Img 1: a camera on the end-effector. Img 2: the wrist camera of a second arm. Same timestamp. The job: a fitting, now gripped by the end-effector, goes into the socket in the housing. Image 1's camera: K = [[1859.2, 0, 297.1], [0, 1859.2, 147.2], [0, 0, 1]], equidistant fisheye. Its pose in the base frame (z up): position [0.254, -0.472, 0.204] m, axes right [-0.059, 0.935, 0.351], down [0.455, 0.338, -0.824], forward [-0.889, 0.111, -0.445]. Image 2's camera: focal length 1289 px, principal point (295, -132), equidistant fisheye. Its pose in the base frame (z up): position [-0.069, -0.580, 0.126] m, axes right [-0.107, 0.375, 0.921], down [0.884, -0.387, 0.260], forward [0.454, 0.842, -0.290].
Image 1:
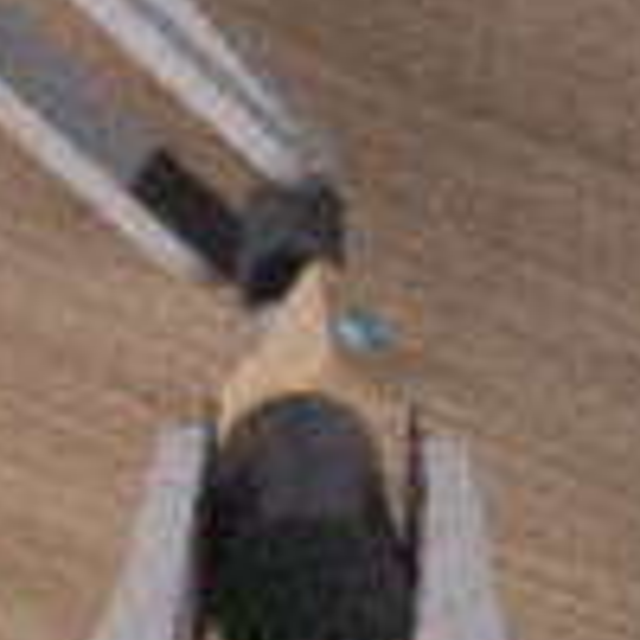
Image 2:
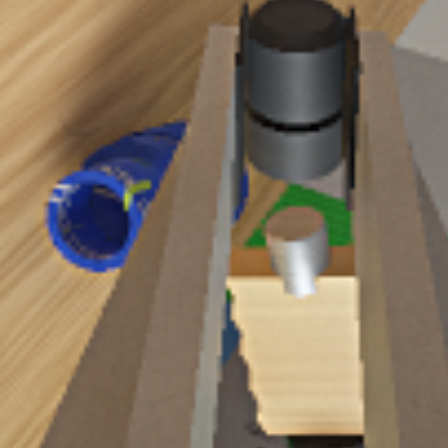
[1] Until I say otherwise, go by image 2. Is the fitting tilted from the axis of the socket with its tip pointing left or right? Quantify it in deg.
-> 9° left
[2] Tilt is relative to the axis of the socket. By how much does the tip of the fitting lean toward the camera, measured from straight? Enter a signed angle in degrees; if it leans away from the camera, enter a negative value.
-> -4°
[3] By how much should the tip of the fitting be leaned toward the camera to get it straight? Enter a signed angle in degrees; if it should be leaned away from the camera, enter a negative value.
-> 4°
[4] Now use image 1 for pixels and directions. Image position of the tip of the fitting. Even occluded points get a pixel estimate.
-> (287, 337)
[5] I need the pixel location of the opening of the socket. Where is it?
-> (291, 287)
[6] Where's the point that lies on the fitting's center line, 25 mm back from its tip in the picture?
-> (292, 406)
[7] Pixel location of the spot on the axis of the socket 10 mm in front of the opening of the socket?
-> (289, 322)
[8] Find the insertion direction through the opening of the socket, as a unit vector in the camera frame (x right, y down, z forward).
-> [0.02, -0.37, 0.93]
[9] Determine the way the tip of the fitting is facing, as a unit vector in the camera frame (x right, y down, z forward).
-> [-0.03, -0.20, 0.98]
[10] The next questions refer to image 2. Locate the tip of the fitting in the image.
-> (293, 223)
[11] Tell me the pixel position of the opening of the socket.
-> (295, 151)
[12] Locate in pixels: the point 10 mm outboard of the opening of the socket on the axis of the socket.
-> (294, 203)
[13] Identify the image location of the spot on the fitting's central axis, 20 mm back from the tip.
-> (312, 320)
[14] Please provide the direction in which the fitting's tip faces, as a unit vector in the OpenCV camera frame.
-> [-0.15, -0.93, -0.35]
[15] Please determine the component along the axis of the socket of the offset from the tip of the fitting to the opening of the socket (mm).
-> 14
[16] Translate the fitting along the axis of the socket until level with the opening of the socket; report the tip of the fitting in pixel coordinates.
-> (294, 152)
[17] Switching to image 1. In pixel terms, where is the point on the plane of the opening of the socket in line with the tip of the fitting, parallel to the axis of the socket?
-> (290, 287)
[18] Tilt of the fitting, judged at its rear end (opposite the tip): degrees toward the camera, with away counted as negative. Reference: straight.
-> 10°
